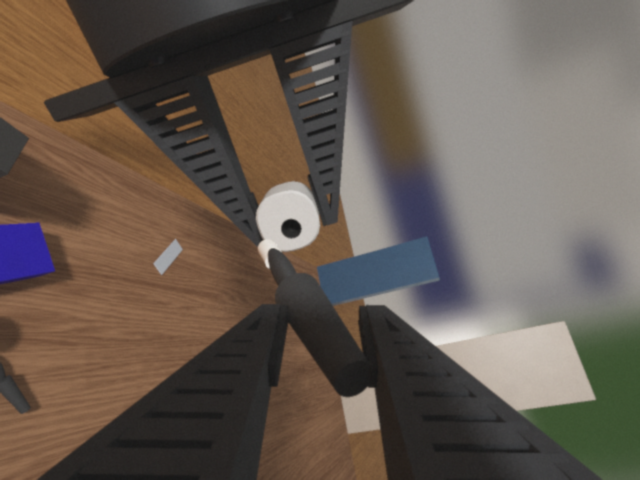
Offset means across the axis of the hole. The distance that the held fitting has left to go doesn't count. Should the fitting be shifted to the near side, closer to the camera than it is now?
Yes
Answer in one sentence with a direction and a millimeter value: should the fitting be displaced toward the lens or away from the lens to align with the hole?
It should be displaced 4.8 mm toward the lens.
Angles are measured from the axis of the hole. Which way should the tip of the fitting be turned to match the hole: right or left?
Right
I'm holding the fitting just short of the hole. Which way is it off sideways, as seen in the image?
Left.
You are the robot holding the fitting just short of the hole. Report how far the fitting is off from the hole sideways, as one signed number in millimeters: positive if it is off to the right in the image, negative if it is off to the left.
-5.6 mm
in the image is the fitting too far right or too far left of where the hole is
too far left
